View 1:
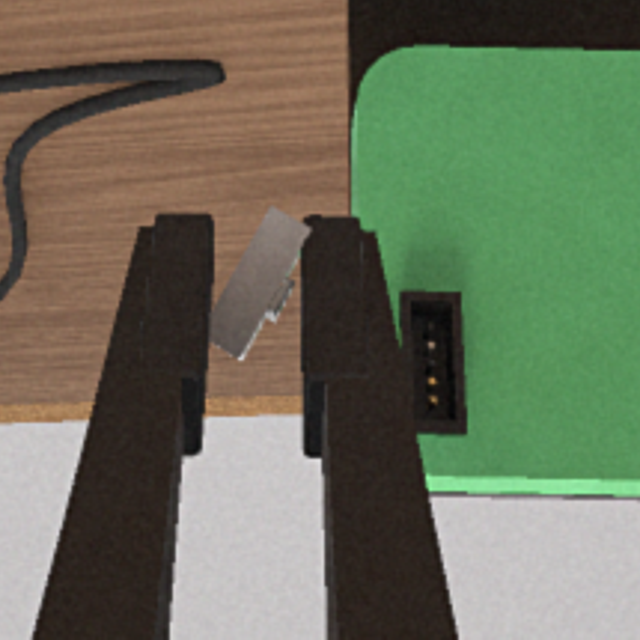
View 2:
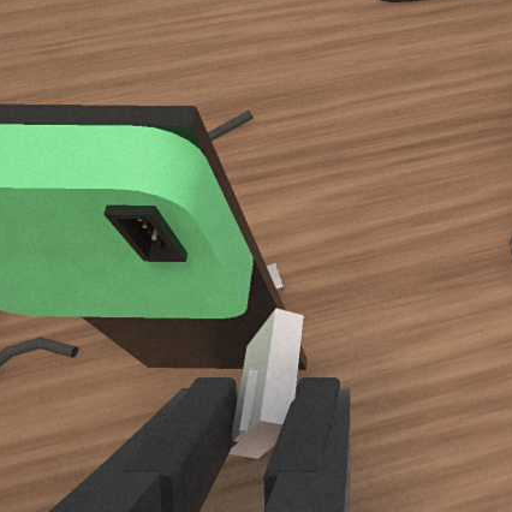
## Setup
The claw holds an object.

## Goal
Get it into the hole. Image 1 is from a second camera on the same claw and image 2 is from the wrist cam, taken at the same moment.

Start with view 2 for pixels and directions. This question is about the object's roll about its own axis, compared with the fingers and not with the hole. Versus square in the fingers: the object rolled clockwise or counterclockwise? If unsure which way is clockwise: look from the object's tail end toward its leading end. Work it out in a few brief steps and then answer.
Across its leading end, its midline runs from [260, 326] to [287, 333]
Square in the fingers, that would run from [260, 330] to [288, 330]
So it's rolled about 29° clockwise
Answer: clockwise
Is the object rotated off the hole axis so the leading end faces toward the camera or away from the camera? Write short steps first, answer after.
If it were straight, the object would be seen about 72° from end-on
It's seen about 62° from end-on
Its tail end leans 72 - 62 = 10° toward the camera, so its leading end points away from the camera
Answer: away
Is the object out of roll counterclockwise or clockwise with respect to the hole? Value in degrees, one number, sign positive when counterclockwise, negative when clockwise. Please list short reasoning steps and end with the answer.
Across its leading end, its midline runs from [260, 326] to [287, 333]
Matched to the hole, that would run from [260, 330] to [288, 330]
So it's rolled about 29° clockwise
Answer: -29
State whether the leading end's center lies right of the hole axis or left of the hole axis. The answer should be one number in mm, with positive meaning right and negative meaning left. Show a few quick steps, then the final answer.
Leading end at [274, 330], hole at [147, 240]
Gap along the axis ≈ 15.6 mm
Pushed straight in, it lands at [283, 251]
Its miss has a component of 135.2 px right
Scale that way ≈ 5.49 px/mm
Offset = 135.2 / 5.49 = 24.6 mm
Answer: 24.6
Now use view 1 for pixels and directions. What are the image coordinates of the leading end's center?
[256, 295]
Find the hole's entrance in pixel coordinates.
[433, 360]
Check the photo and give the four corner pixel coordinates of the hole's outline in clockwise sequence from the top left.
[410, 300], [451, 301], [457, 422], [414, 421]
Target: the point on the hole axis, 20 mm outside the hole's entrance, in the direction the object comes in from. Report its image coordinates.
[452, 324]
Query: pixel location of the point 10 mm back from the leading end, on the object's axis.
[256, 288]
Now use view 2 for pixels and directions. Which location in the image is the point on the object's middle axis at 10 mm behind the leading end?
[267, 382]
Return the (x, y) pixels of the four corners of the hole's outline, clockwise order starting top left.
[114, 218], [147, 219], [177, 259], [148, 258]
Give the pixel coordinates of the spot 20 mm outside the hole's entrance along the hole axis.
[123, 344]
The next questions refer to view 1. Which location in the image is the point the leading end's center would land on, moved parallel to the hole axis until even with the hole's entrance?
[254, 325]
